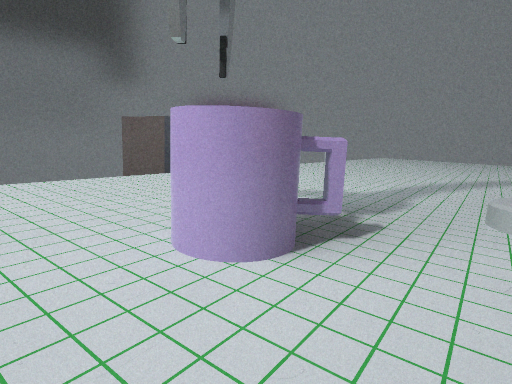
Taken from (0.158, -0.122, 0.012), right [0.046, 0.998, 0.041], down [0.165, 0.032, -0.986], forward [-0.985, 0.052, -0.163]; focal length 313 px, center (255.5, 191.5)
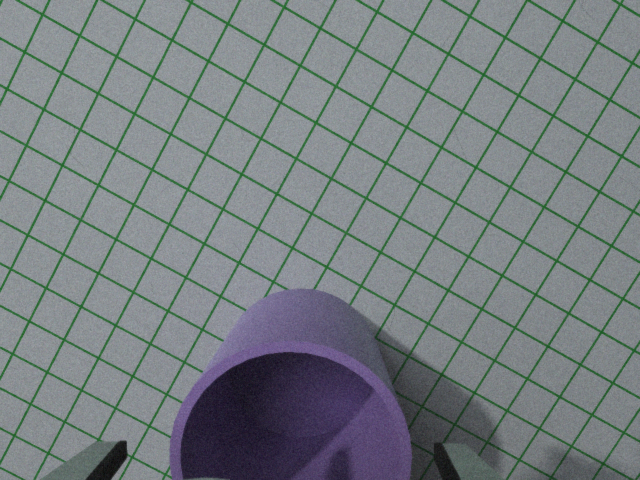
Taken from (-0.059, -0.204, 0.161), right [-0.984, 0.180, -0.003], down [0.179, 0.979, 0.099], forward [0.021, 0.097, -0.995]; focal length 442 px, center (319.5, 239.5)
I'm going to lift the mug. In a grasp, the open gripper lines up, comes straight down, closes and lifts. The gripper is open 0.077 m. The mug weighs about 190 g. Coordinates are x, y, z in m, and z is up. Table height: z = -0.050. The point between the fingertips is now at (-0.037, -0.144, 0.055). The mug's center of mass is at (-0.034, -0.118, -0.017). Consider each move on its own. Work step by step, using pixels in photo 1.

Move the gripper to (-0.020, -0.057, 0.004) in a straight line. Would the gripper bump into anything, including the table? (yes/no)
Path of the gripper's tip: (206, 64) to (354, 159)
Height above the table: 0.105 m to 0.054 m
Nothing is in the way.
Answer: no

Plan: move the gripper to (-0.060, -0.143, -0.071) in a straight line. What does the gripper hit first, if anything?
Path of the gripper's tip: (206, 64) to (208, 255)
Height above the table: 0.105 m to -0.021 m
After 0.033 m, a finger hits the mug at (188, 105).
Answer: The mug

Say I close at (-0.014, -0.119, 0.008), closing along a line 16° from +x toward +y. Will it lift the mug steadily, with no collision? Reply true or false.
Open fingertips: (229, 146) and (272, 151)
Their height above the table: 0.058 m
Way in: clear.
The fingers overlap it by 0.020 m from their tips.
Width at the pads: 0.002 m
Once gripped, the pads press on it head-on.
Weight: about 190 g
Center of mass: (245, 188), 0.036 m horizontally from the middle of where it's gripped
The pads can hold that.
Answer: true
